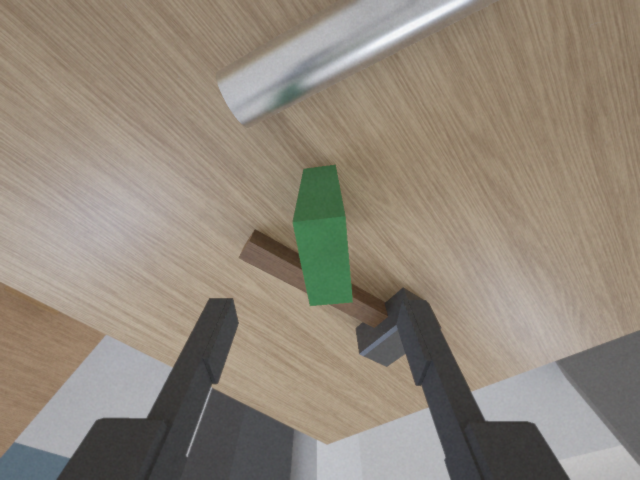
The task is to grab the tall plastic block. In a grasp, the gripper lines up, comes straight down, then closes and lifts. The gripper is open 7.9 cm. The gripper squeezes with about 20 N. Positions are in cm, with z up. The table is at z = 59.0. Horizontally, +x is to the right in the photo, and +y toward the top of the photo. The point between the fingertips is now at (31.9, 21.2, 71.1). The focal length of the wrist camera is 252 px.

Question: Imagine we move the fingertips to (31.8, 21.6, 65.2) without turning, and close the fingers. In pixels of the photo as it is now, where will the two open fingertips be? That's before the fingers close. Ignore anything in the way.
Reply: (258, 240) and (375, 241)

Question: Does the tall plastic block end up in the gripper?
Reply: Yes.

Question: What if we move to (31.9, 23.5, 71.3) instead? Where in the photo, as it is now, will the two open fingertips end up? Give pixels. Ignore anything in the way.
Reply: (225, 277) and (409, 279)

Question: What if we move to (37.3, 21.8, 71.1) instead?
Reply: (349, 301) and (516, 302)

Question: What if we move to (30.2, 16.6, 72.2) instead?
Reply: (213, 387) and (359, 388)

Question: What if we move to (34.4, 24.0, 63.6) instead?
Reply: (297, 197) and (413, 199)

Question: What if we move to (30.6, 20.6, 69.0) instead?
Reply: (226, 290) and (364, 291)

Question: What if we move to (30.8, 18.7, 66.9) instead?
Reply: (244, 290) and (360, 291)

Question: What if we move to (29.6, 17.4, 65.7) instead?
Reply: (235, 291) and (341, 292)

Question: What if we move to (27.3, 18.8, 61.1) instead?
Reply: (220, 242) and (311, 243)
